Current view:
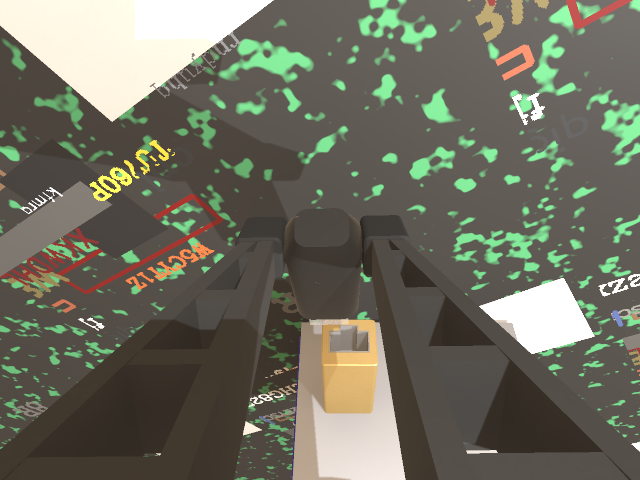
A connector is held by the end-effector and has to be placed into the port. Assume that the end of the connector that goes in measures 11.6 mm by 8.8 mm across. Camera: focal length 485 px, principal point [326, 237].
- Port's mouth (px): [349, 341]
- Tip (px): [329, 314]
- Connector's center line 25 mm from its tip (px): [326, 282]
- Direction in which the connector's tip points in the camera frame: [0.03, 0.48, 0.88]
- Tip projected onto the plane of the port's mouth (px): [329, 328]
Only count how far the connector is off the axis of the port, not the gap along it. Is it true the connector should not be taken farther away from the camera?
Yes
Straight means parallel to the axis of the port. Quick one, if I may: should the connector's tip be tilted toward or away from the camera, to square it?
Toward
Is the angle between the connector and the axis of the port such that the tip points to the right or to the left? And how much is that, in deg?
Right, 1 degree
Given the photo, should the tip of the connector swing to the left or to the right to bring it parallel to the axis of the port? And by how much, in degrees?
Left, 1 degree
